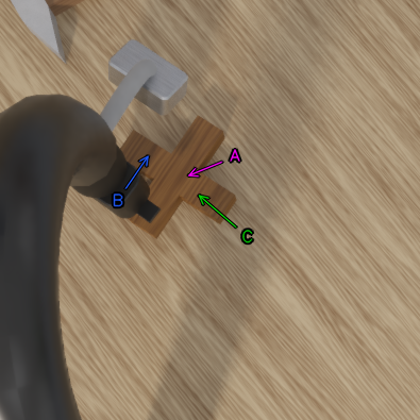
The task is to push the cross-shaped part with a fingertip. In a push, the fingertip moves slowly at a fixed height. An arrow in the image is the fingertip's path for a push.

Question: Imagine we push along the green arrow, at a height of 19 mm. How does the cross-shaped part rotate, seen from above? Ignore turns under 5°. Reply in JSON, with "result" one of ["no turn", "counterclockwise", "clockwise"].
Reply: {"result": "no turn"}
